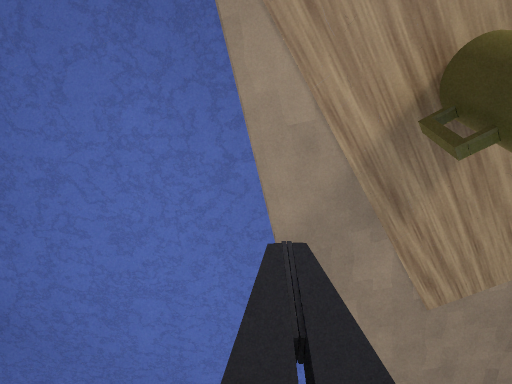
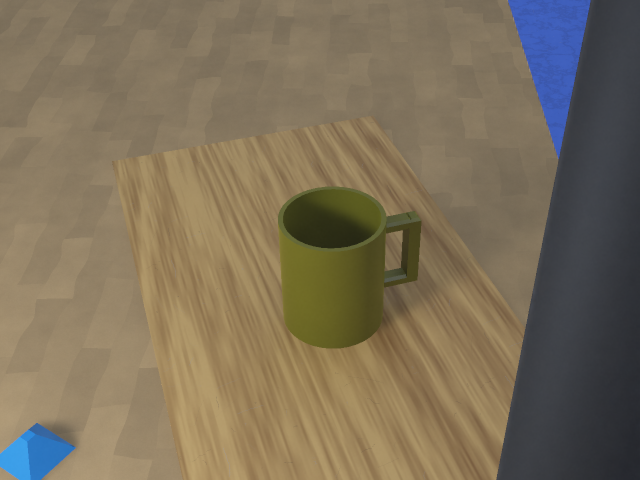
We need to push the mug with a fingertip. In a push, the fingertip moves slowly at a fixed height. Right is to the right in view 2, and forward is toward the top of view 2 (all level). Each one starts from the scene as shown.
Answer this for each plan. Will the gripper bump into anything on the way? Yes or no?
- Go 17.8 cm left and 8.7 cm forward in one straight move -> No
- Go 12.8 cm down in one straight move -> No
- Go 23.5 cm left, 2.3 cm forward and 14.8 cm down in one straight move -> Yes
